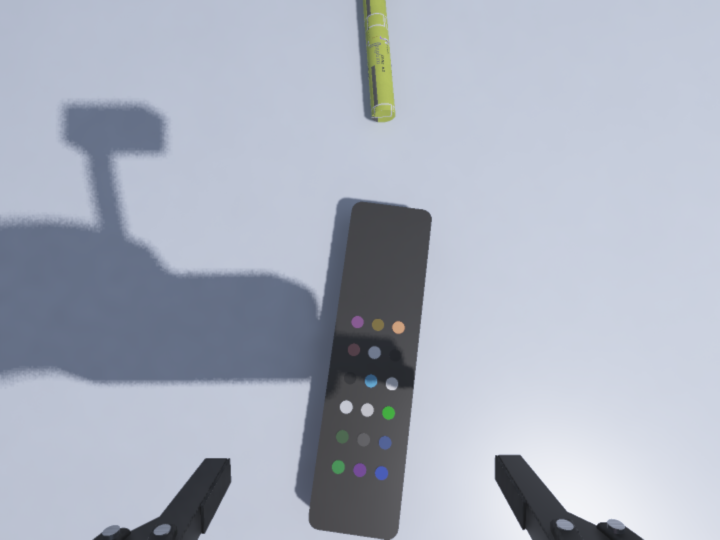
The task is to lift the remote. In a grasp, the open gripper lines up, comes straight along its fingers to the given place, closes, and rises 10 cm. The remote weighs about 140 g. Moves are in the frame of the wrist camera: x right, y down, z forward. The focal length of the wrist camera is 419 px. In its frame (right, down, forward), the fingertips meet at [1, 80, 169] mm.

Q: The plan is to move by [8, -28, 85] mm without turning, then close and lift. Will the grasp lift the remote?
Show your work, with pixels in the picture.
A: Open fingertips: [287, 356] and [462, 354]
Their height above the table: 7 mm
Way in: clear.
The fingers overlap it by 15 mm from their tips.
Width at the pads: 50 mm
Once gripped, the pads press on it about 10° from head-on.
Weight: about 140 g
Center of mass: [373, 358]
The pads can hold that.
Answer: Yes
